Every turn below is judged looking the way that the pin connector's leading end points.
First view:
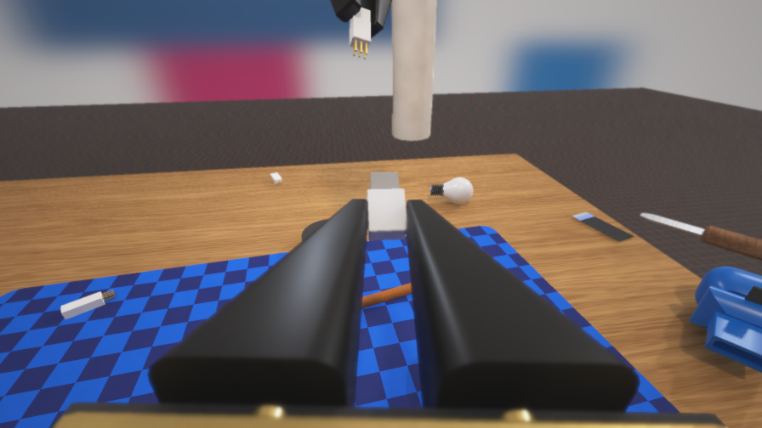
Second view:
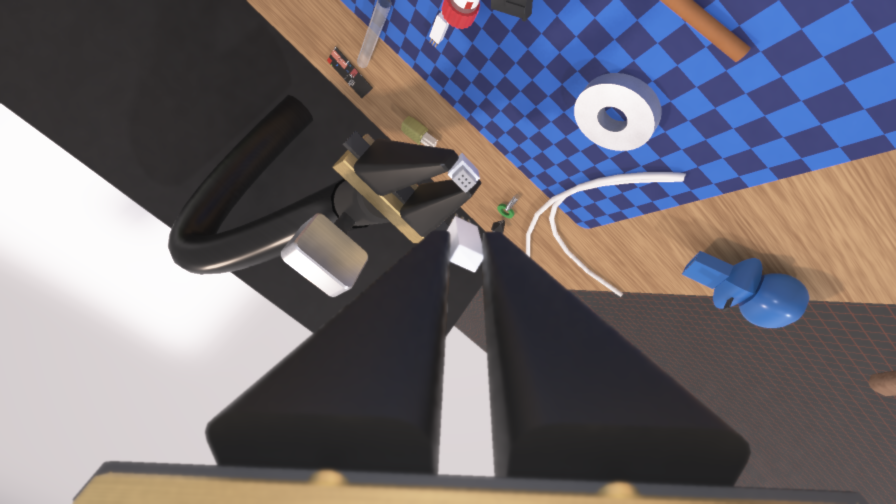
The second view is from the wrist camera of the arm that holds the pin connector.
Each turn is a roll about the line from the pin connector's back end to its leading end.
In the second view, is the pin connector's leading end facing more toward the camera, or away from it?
away
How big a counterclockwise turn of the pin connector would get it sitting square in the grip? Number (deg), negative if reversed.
27.4
